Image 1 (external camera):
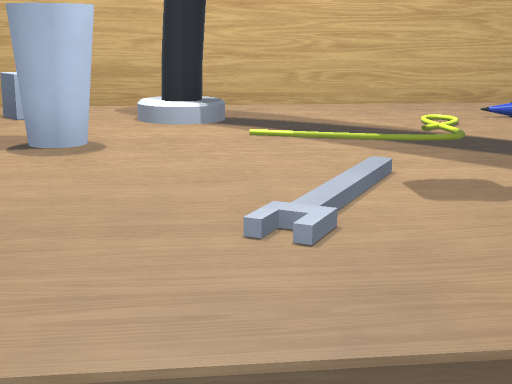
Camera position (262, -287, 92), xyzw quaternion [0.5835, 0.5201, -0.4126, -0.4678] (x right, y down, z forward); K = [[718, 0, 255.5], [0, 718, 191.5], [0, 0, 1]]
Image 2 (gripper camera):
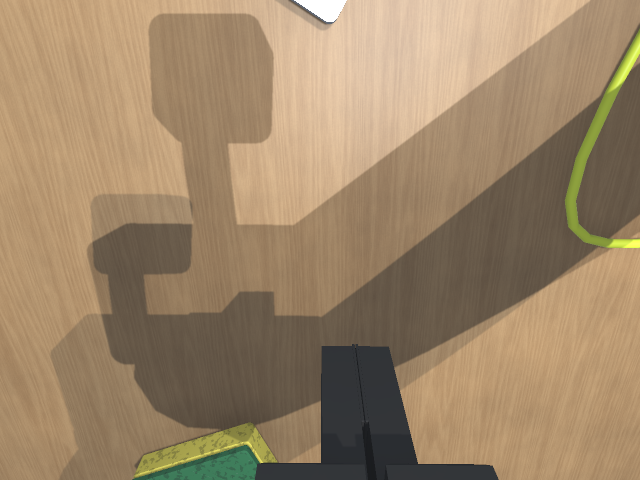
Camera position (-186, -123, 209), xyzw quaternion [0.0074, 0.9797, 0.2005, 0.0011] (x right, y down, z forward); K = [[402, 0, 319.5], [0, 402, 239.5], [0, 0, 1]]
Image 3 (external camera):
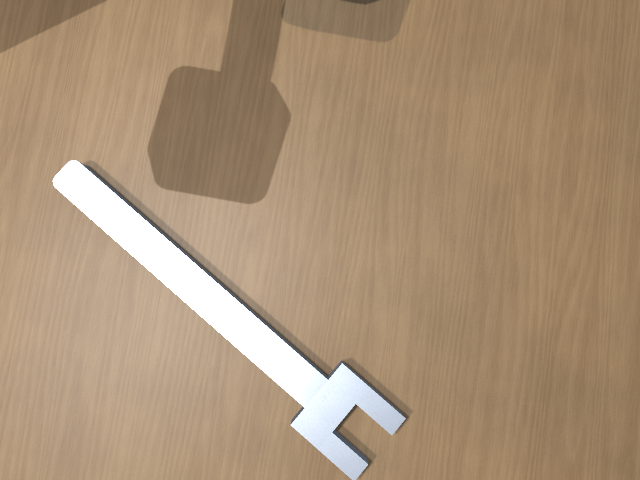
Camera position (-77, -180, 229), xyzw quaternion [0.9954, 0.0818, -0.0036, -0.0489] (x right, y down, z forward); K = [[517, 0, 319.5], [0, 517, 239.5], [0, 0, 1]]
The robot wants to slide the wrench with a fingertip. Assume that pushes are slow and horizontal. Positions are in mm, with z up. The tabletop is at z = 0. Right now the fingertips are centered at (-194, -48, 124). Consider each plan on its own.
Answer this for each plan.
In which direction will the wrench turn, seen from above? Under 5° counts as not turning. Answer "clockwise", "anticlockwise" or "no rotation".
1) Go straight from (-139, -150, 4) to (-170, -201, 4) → anticlockwise
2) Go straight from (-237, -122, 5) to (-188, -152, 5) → no rotation
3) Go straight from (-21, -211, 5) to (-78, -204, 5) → no rotation
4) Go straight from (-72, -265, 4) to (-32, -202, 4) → anticlockwise
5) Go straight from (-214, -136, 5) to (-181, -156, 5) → no rotation
